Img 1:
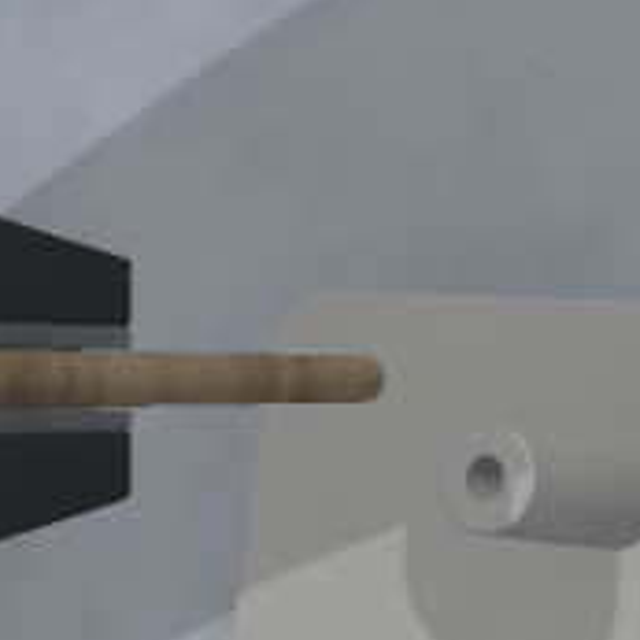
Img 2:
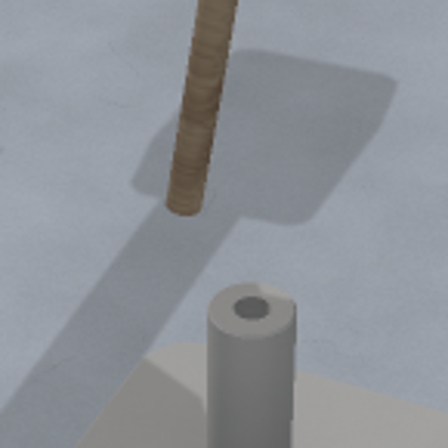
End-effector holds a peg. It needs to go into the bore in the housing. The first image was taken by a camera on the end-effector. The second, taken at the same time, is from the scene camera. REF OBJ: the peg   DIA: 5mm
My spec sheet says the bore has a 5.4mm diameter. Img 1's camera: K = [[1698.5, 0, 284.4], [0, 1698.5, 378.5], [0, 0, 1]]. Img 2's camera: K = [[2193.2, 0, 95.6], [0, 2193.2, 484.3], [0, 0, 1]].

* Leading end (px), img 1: [365, 379]
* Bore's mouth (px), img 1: [485, 478]
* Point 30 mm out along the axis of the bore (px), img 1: [310, 452]
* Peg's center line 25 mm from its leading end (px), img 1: [209, 379]
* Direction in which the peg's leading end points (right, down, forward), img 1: [0.64, 0.00, 0.77]
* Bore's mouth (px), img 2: [252, 308]
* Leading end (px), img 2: [183, 205]
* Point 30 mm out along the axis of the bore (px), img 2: [256, 130]
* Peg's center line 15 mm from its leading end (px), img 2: [198, 113]
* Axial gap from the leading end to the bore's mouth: 18 mm
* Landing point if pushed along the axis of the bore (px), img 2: [183, 309]
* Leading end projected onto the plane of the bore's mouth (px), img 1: [464, 399]
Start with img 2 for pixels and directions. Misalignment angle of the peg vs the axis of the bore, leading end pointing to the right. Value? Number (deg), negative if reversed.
-8
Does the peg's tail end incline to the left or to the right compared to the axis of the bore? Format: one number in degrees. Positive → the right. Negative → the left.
8
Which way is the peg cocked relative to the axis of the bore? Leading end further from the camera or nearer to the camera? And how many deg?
0°
